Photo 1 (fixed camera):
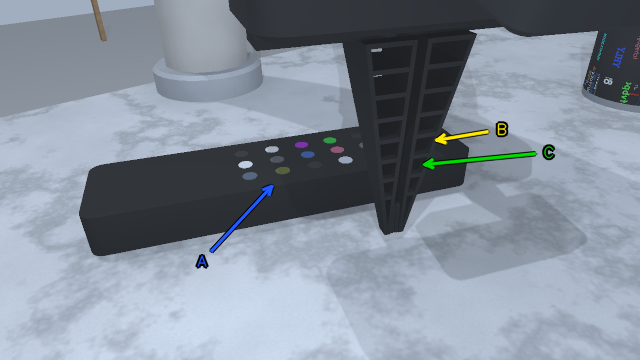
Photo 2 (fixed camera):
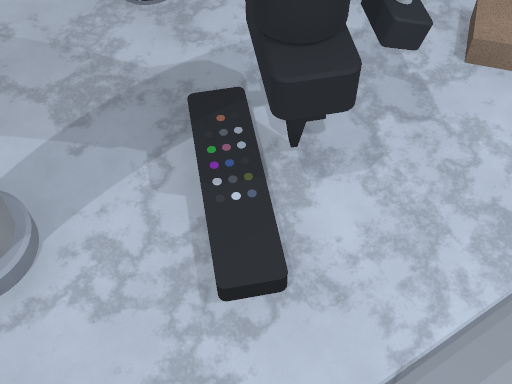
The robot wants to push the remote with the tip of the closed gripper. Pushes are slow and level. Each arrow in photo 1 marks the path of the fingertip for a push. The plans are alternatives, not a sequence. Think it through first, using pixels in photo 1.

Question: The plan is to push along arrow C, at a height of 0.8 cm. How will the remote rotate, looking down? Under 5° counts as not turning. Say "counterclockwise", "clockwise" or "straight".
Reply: Center of mass: (286, 175)
Path: (534, 153) to (424, 164)
Looking along the push, its line passes 0.1 cm right of the center of mass.
That leaves almost no lever to turn it.
Answer: straight

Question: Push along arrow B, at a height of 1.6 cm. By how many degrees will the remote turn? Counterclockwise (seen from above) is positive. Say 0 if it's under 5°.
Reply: Center of mass: (286, 175)
Path: (487, 131) to (436, 140)
The line of the push goes through the center of mass.
That leaves almost no lever to turn it.
Answer: 0
